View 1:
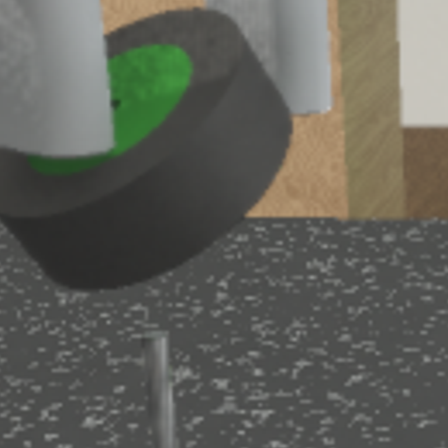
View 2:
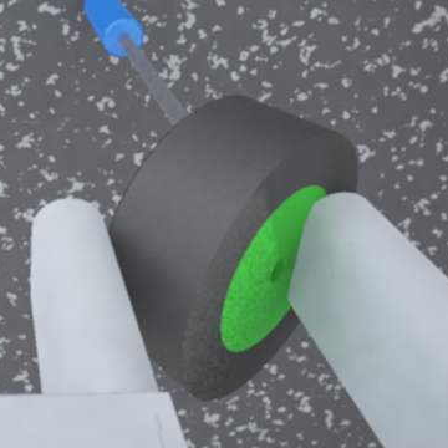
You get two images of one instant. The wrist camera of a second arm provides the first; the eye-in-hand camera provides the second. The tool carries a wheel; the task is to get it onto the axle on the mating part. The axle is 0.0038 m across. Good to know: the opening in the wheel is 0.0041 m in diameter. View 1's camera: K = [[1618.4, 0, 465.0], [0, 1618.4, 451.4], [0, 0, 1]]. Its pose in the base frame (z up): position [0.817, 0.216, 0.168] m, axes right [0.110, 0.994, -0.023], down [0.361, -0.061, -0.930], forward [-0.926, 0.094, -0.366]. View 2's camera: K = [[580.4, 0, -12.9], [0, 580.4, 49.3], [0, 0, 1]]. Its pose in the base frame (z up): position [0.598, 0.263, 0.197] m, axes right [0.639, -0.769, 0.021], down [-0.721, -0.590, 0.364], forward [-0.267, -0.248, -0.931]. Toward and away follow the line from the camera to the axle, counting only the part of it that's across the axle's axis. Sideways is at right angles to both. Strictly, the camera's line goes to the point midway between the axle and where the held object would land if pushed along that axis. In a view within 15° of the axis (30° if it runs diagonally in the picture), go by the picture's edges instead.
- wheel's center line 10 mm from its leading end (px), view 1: [128, 136]
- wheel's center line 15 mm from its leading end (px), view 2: [275, 267]
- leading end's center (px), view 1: [165, 186]
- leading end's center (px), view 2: [190, 215]
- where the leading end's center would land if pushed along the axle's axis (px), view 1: [177, 320]
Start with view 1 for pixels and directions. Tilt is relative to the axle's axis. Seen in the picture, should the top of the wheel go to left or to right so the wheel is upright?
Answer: right
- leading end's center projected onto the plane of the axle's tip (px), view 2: [155, 150]
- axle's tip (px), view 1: [153, 334]
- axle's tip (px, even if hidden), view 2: [191, 135]
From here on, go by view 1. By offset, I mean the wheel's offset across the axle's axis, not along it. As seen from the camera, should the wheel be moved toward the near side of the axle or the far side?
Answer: near
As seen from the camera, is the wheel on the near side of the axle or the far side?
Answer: far
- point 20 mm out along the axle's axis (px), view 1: [141, 203]
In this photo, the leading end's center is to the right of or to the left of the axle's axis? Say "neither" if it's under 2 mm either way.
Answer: right
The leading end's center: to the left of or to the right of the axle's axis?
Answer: right
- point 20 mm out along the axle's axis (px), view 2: [232, 195]
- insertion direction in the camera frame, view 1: [0.02, 0.93, 0.37]
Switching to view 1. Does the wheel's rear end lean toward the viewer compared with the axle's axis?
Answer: yes
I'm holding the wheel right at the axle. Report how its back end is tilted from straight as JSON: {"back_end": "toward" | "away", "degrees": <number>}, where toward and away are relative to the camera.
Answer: {"back_end": "toward", "degrees": 21}
